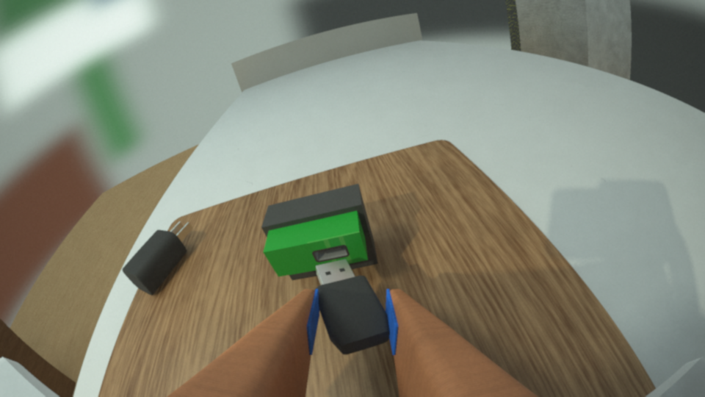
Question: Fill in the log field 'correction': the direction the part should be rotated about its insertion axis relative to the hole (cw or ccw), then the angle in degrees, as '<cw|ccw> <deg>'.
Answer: ccw 14

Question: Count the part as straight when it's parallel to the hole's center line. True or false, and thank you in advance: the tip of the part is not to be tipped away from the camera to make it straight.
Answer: True

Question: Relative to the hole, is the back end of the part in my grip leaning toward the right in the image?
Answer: Yes
